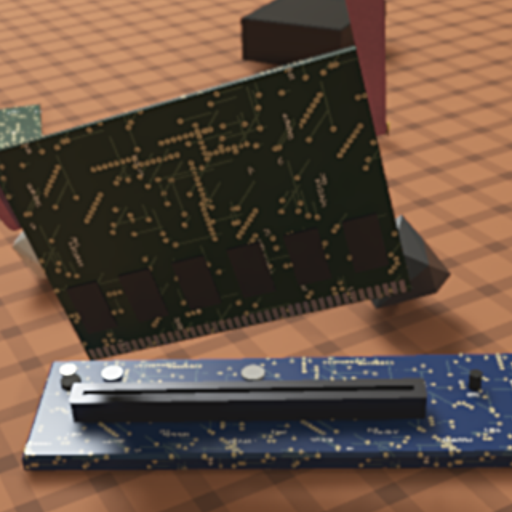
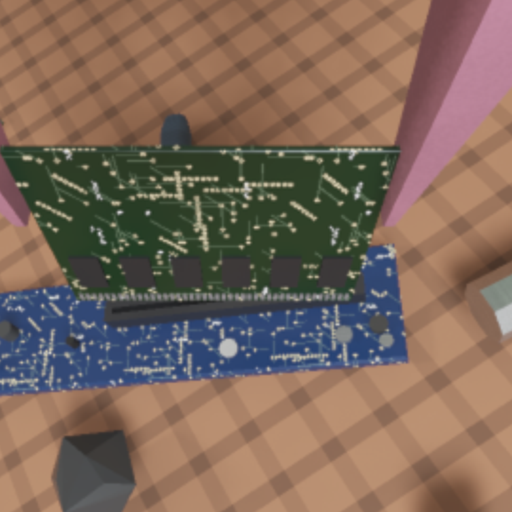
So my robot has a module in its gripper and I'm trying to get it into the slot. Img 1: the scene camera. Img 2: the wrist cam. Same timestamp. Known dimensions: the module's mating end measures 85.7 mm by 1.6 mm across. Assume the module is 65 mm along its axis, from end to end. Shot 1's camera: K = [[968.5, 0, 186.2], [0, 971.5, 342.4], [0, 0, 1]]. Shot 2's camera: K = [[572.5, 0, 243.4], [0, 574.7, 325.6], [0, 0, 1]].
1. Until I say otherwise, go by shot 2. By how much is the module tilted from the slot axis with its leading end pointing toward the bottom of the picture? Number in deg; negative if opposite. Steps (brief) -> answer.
Leading end at (214, 298)
50 mm back along its center line: (204, 193)
If it were straight, that would be at (153, 212)
The difference has a component of 16.7 px toward the top of the picture
At about 3.62 px/mm, that's 16.7 / 3.62 = 4.6 mm
Its tail end leans asin(4.6 / 50) = 5° that way, so its leading end points toward the bottom of the picture
So: 5
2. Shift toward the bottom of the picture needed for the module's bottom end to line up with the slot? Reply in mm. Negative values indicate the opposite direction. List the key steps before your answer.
Leading end at (214, 298), slot at (227, 297)
Gap along the axis ≈ 15.3 mm
Pushed straight in, it lands at (226, 316)
Its miss has a component of 18.9 px toward the bottom of the picture
Scale that way ≈ 2.7 px/mm
Offset = 18.9 / 2.7 = 7.0 mm
So: -7.0
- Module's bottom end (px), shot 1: (244, 326)
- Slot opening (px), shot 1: (245, 390)
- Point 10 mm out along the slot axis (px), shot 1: (243, 358)
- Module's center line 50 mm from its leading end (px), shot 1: (182, 160)
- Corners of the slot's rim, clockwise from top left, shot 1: (88, 390), (408, 385), (409, 390), (86, 395)
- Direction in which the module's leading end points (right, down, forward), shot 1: [0.32, 0.74, 0.60]
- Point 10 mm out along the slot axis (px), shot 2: (219, 285)
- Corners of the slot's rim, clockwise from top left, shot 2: (115, 307), (350, 280), (351, 286), (115, 313)
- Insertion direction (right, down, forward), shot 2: [0.24, 0.36, 0.90]
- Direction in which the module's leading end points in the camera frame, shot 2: [0.00, 0.45, 0.89]
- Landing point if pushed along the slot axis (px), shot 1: (247, 374)
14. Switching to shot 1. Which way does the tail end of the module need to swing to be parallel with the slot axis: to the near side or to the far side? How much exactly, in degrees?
Far side, 5°
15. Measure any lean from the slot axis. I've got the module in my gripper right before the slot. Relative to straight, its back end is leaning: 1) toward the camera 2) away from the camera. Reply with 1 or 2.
1
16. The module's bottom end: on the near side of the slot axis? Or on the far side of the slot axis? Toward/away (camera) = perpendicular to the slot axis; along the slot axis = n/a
Far side
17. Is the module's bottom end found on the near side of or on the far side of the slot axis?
Far side
